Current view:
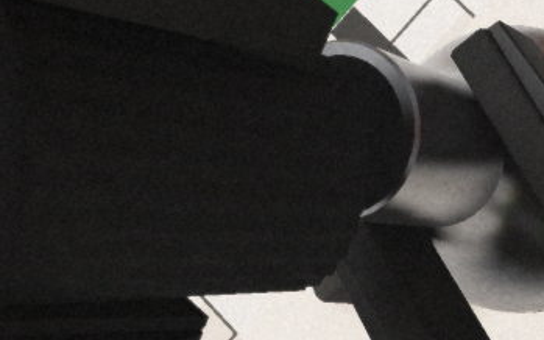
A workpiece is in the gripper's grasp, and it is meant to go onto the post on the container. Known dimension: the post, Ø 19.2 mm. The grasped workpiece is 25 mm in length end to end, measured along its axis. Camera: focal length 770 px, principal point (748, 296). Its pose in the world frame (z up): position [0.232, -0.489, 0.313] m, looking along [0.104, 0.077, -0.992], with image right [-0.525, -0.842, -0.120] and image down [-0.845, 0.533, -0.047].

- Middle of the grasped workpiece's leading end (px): (290, 169)
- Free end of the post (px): (338, 129)
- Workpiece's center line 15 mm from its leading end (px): (115, 153)
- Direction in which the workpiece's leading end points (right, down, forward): [0.48, -0.06, 0.88]
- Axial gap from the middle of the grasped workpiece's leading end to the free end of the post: 3.8 mm
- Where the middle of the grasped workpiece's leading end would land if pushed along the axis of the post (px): (317, 173)
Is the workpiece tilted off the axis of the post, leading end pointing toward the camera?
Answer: Yes
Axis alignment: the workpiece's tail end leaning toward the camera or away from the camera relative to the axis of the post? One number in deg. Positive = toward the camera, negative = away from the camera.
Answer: -16
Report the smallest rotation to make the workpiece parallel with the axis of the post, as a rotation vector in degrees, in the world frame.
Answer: [15, -8, 1]
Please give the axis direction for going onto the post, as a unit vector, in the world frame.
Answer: [0.03, -0.12, -0.99]
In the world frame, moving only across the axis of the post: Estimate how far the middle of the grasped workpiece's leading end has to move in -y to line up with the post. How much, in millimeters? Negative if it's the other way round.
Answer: 4.8
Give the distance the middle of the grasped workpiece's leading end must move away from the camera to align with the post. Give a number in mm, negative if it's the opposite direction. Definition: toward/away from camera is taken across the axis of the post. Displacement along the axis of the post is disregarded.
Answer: -1.8
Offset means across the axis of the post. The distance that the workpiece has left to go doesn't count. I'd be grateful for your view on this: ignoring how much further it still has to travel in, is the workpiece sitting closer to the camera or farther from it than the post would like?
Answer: farther
